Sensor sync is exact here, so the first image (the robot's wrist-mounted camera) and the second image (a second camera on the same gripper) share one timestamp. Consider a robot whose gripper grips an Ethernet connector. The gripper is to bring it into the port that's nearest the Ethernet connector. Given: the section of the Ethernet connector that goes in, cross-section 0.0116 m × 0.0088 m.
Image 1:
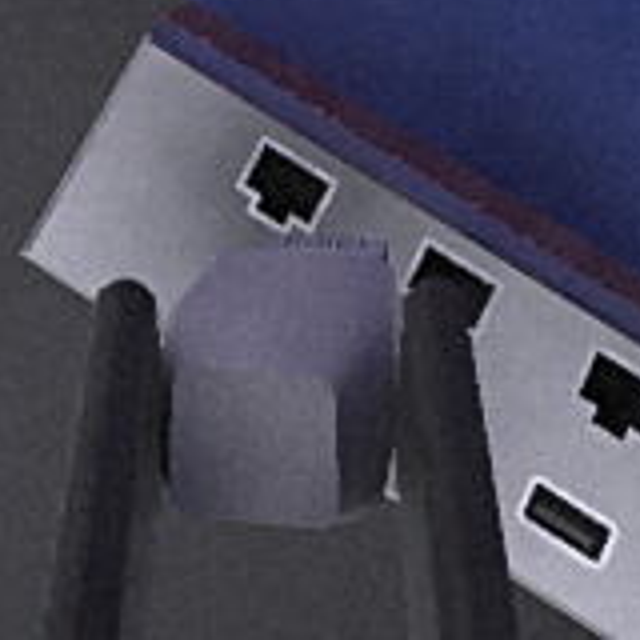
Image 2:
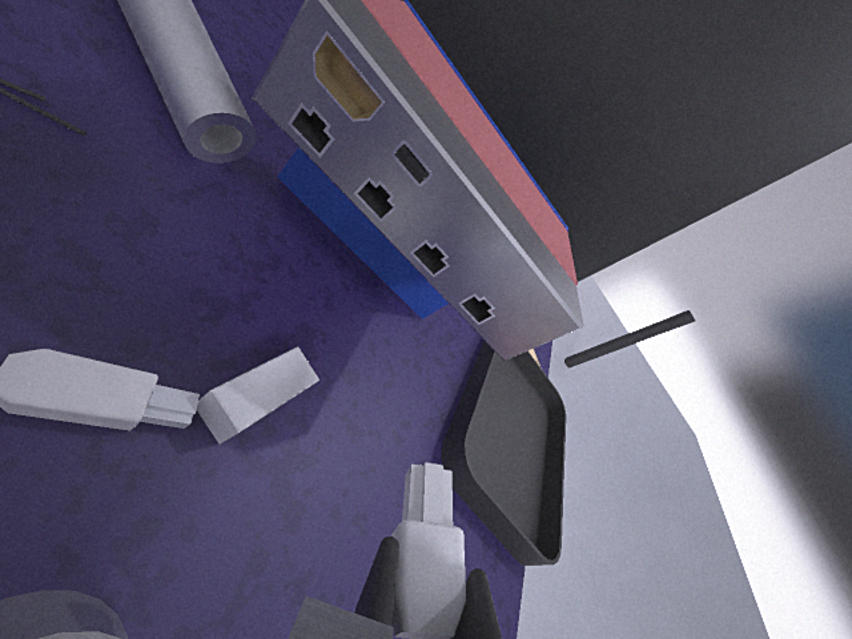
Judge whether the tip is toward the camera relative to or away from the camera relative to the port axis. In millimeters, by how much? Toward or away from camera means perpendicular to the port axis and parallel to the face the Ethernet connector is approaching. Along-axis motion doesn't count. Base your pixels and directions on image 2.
Away, 5.5 mm
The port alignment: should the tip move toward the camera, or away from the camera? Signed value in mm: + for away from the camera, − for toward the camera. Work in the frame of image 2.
-5.5
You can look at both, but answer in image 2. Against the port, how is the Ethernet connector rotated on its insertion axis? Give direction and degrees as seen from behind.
Anticlockwise 30°
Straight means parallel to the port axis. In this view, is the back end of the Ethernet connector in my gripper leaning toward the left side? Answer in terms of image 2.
No
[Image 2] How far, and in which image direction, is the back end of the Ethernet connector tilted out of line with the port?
11° to the right
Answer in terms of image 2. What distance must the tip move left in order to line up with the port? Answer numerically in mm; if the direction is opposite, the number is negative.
-4.8
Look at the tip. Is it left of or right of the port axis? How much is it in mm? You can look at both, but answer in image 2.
Left, 4.8 mm
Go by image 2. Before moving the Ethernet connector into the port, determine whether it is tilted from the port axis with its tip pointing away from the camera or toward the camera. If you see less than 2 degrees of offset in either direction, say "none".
none
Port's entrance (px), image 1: (287, 184)
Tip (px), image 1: (328, 273)
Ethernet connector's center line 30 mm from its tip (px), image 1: (266, 413)
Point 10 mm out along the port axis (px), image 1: (287, 198)
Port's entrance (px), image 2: (476, 309)
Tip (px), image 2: (428, 472)
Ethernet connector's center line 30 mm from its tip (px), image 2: (424, 608)
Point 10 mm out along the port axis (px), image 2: (474, 324)
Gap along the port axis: 70.6 mm
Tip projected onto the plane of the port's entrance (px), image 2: (463, 317)
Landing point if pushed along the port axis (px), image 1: (309, 141)
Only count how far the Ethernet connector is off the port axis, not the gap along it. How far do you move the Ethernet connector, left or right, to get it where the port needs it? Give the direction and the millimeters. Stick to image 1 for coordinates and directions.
3.6 mm left
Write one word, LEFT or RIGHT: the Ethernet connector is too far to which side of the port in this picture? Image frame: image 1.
RIGHT
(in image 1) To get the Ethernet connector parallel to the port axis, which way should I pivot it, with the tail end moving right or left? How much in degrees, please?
Right, 11 degrees
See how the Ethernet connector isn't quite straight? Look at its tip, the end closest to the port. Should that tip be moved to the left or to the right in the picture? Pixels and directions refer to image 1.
Left
